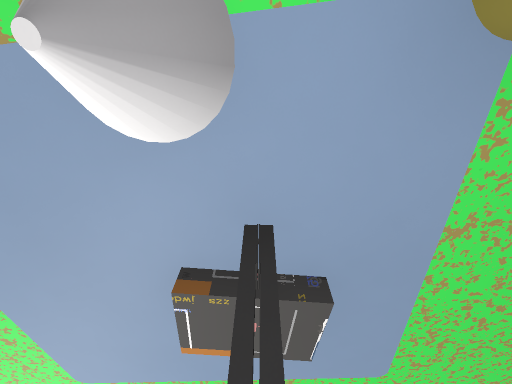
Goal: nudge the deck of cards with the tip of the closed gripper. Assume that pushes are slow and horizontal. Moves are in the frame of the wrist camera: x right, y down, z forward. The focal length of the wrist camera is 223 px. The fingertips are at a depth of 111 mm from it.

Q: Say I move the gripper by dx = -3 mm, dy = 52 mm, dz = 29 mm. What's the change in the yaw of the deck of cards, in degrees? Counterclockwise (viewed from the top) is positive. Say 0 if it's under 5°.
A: 0
